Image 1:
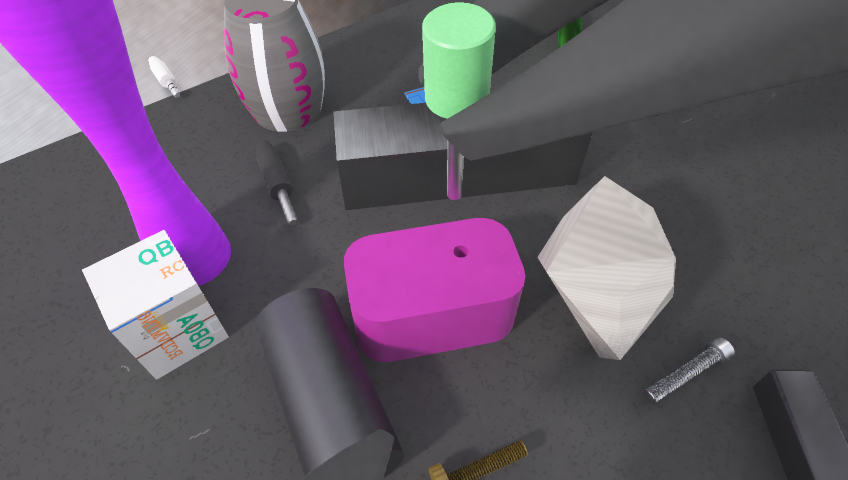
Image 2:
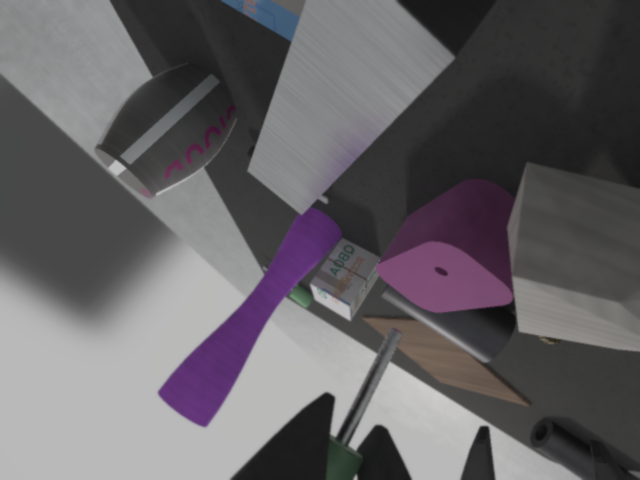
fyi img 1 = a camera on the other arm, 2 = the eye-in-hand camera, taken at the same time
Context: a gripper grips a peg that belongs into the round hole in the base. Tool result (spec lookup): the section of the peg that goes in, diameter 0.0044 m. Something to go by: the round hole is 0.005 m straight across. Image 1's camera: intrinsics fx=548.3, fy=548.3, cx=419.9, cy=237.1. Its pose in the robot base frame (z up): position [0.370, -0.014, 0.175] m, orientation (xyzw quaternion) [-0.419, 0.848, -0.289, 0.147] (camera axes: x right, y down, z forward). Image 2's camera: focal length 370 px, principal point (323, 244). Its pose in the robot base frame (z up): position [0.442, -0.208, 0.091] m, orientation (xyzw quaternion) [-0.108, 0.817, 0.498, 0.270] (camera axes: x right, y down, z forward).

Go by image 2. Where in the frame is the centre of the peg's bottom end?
(396, 330)
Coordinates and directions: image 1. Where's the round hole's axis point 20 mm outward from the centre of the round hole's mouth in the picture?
(464, 211)
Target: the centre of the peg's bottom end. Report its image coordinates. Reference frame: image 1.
(454, 195)
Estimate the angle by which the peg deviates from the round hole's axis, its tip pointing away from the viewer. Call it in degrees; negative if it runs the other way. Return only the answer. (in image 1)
5.0
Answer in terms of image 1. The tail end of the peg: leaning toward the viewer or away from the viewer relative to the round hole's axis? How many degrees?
toward, 5.0 degrees
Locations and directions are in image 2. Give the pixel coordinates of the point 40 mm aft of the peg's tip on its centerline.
(337, 451)
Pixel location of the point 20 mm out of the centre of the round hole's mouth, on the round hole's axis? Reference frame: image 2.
(414, 319)
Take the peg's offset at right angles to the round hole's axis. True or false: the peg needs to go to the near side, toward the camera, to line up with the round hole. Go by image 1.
True
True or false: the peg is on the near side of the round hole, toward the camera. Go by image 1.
False
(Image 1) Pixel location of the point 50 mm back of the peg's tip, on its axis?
(458, 54)
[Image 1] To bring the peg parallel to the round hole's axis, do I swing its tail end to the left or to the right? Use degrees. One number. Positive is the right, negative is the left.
1.2
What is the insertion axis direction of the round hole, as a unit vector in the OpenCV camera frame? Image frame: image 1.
[0.01, 0.61, 0.79]
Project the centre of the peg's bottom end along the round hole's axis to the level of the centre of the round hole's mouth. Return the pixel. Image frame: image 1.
(451, 247)
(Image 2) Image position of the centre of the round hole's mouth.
(441, 271)
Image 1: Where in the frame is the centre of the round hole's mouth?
(460, 251)
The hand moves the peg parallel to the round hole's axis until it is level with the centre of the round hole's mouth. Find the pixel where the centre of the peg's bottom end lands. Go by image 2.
(431, 269)
